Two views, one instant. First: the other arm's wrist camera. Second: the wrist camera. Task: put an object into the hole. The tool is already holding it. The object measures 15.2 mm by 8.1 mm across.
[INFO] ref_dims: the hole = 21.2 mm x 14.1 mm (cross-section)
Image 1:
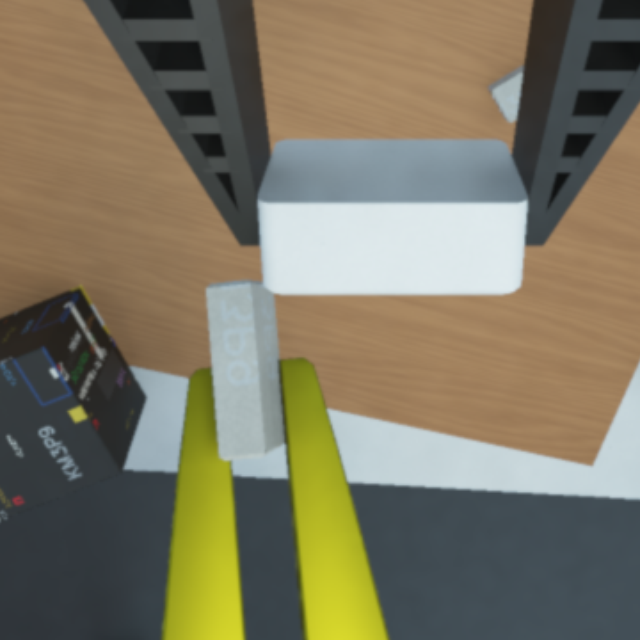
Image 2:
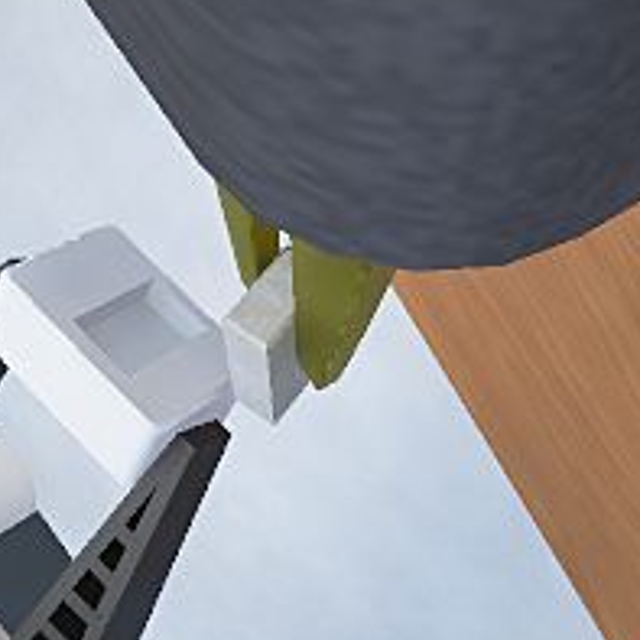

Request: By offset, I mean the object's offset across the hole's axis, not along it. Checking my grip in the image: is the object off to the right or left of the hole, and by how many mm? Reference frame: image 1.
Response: Left, 25 mm

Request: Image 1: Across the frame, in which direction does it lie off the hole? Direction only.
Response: left

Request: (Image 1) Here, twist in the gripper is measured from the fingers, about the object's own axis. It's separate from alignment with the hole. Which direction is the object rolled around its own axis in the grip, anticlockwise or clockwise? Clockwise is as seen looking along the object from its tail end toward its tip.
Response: Anticlockwise

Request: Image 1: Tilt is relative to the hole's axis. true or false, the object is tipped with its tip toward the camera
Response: false

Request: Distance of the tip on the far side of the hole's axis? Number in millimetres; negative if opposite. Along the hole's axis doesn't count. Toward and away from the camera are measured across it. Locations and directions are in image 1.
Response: 8

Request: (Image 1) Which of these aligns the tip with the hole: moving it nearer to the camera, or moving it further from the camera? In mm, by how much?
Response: Nearer, 8 mm

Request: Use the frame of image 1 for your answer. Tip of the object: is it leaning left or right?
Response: Left.

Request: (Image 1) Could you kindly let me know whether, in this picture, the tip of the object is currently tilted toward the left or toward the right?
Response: The tip is tilted toward the left.

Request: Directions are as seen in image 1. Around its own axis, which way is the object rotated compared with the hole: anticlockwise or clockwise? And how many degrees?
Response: Anticlockwise, 6°
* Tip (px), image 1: (240, 283)
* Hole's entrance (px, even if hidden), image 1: (378, 253)
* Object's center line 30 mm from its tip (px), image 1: (254, 449)
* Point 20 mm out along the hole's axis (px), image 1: (378, 351)
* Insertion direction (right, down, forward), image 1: [0.00, -0.91, -0.42]
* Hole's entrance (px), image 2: (141, 324)
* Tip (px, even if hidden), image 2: (282, 379)
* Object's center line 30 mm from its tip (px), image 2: (277, 297)
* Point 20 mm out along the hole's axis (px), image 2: (180, 243)
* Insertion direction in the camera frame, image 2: [-0.48, 0.60, 0.64]
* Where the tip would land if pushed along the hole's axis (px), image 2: (262, 411)
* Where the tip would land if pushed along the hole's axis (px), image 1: (237, 240)

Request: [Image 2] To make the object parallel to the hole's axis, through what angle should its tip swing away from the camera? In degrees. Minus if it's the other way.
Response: -28

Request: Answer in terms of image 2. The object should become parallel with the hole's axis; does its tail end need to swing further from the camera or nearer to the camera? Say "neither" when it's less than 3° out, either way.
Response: Further
